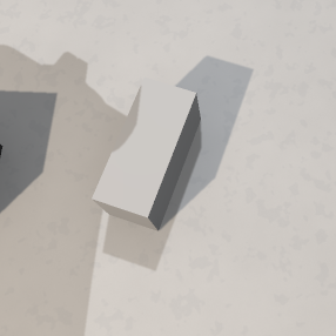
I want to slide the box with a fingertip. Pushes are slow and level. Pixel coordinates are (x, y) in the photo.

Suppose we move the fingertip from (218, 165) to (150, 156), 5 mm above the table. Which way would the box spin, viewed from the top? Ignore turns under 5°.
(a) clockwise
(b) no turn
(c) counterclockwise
c
